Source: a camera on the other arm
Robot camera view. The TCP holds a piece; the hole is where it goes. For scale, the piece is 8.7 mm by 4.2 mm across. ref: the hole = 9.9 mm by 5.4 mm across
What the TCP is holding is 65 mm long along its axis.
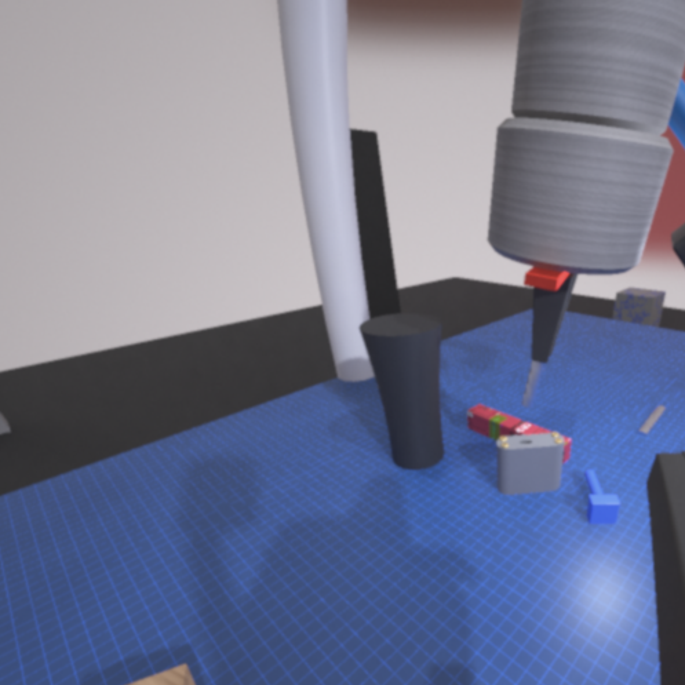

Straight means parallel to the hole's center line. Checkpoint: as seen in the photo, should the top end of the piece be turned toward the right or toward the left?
left

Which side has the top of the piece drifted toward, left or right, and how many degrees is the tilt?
Right, 12°
